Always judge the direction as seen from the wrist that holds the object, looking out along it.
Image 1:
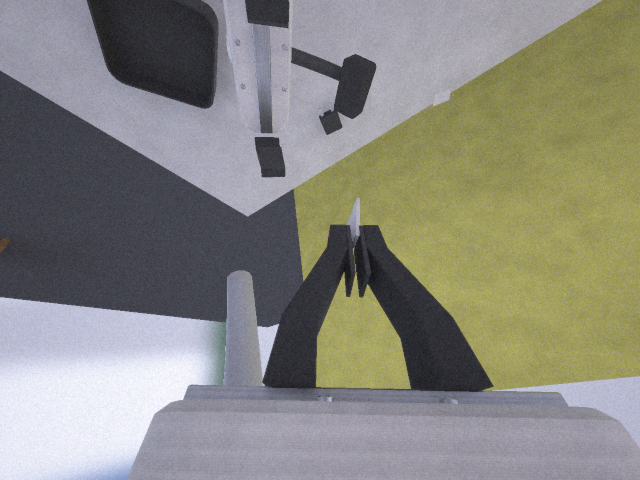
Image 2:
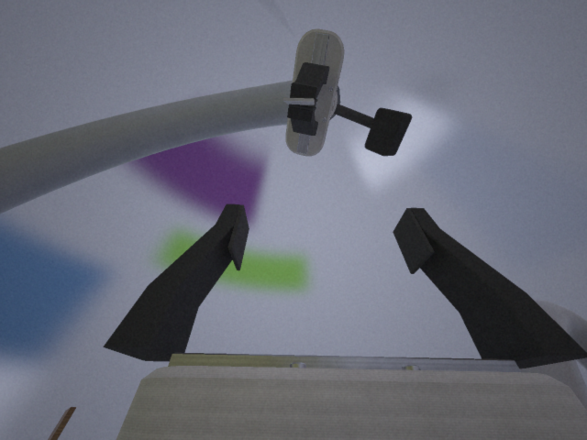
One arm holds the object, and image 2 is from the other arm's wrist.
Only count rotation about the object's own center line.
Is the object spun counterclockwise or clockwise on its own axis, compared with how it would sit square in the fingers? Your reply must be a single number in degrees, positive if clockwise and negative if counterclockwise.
+8
